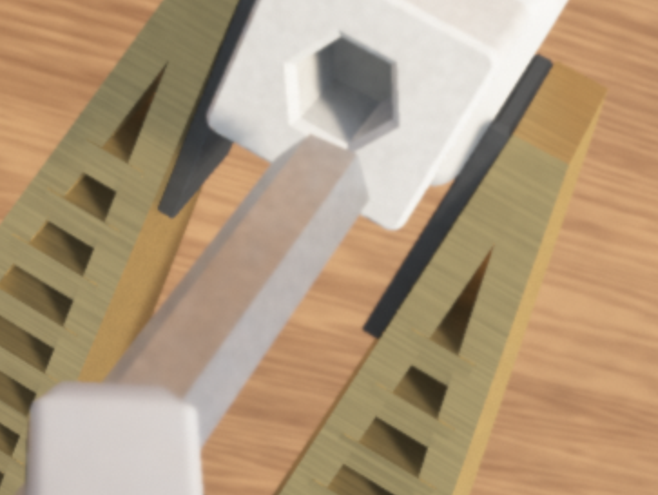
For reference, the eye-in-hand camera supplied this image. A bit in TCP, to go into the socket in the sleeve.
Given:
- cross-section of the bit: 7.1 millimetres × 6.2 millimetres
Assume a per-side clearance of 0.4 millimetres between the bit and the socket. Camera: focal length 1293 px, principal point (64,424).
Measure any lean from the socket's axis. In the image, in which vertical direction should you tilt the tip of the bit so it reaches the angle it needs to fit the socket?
Down
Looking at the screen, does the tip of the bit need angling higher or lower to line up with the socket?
Lower
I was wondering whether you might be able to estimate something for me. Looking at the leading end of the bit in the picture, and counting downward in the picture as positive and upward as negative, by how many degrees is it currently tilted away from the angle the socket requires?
-9°
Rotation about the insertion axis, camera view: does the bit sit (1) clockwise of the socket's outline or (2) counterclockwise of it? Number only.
2
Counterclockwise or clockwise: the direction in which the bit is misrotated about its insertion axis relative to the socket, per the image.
counterclockwise
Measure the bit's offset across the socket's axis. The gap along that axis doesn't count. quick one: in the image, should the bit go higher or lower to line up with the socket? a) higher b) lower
a
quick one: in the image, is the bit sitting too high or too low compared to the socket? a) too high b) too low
b
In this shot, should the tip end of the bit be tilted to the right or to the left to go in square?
It should be tilted to the left.
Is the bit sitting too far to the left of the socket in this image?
No
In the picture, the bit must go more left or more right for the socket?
More left
